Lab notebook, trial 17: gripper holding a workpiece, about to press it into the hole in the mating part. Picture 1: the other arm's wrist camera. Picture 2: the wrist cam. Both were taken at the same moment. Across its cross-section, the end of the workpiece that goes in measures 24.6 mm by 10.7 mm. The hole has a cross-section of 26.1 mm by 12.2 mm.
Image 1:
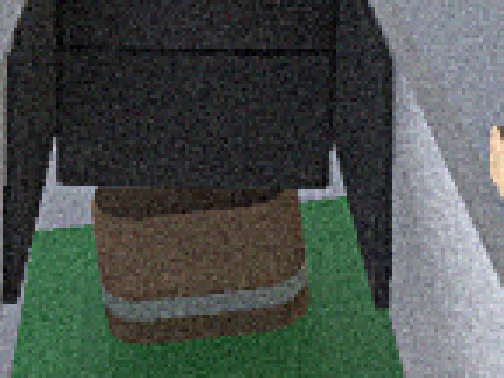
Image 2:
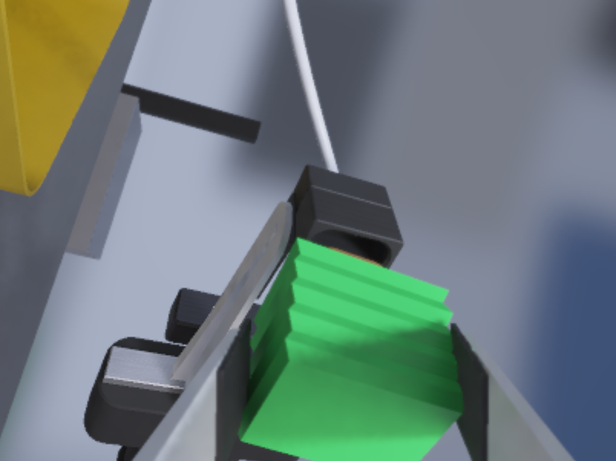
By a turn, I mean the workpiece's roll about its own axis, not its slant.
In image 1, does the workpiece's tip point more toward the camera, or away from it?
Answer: toward
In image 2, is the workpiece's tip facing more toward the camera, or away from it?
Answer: away
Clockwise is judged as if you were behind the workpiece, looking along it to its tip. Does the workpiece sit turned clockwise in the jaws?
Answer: yes
